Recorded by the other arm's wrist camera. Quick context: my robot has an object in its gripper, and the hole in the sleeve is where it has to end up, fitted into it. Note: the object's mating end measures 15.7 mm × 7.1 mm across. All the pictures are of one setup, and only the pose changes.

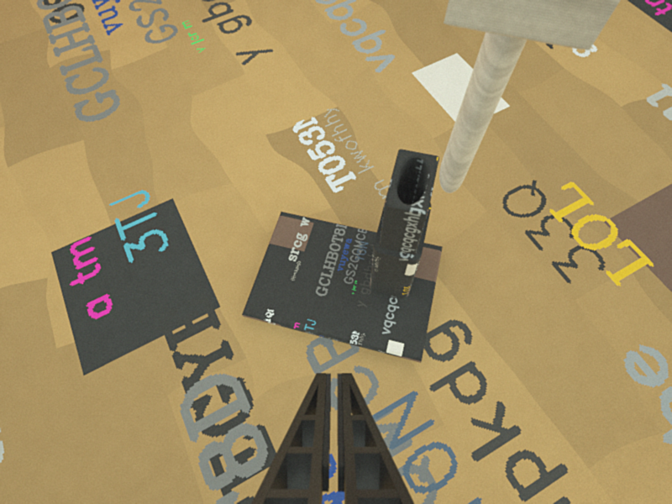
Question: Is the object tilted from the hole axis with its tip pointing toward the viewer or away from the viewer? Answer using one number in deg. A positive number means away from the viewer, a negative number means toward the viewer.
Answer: 2

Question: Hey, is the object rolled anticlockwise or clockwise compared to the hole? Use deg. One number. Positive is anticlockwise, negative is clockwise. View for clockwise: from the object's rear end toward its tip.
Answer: -2
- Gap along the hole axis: 8.6 mm

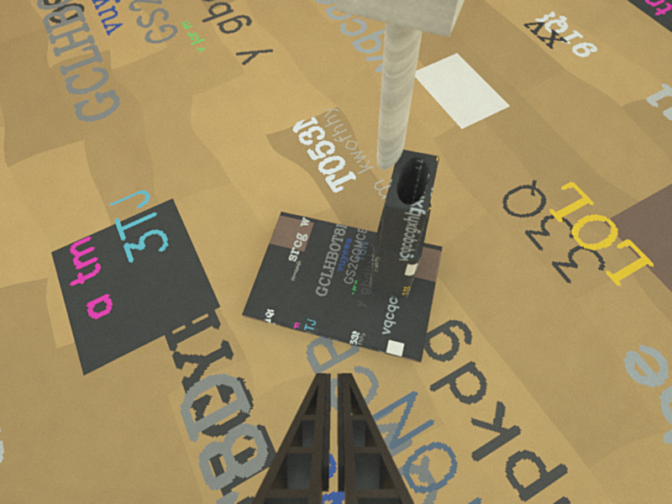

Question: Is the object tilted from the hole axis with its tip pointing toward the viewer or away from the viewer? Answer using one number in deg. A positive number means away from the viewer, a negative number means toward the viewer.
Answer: 3

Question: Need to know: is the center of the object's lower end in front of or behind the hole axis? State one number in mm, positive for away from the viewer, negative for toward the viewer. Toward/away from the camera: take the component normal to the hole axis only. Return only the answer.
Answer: 8.5

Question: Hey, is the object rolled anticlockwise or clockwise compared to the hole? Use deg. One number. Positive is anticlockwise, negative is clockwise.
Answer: -7
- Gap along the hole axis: 2.0 mm

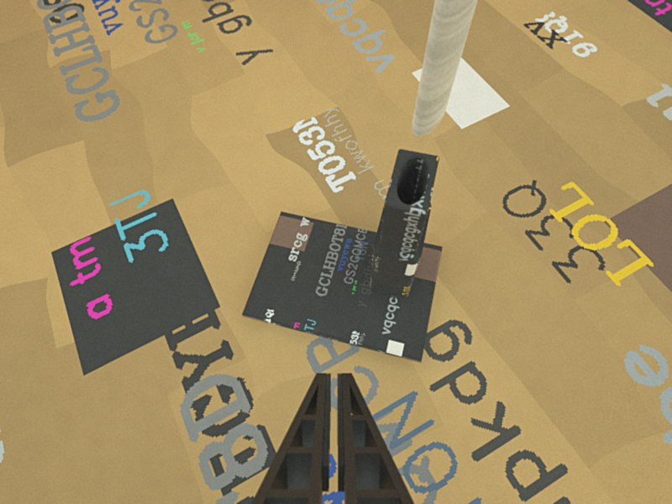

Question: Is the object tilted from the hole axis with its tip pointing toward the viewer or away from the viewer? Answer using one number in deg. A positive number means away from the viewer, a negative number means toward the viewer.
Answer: 4

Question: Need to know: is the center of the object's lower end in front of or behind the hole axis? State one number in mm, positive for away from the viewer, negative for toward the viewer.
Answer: 11.0

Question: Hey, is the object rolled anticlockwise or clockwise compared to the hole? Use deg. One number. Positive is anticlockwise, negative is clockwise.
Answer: -17
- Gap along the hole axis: 15.2 mm

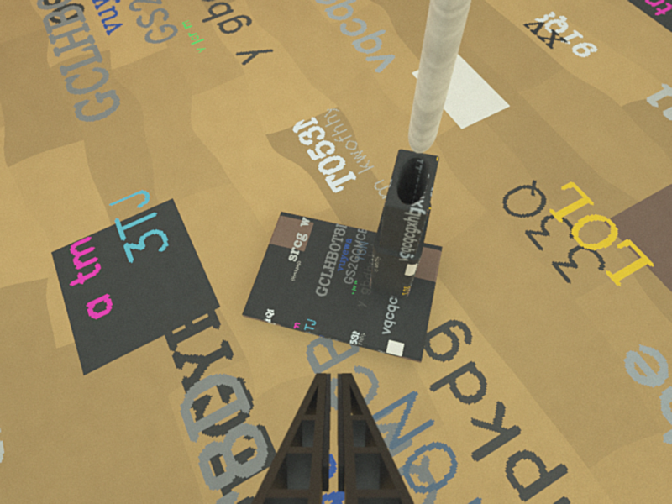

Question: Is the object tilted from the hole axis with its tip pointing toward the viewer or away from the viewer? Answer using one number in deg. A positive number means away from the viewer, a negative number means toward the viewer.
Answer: 0

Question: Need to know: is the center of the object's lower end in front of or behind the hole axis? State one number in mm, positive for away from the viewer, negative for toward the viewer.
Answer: 0.0

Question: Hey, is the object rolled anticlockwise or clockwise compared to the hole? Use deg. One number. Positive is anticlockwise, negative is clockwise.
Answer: 0
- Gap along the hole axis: 21.4 mm
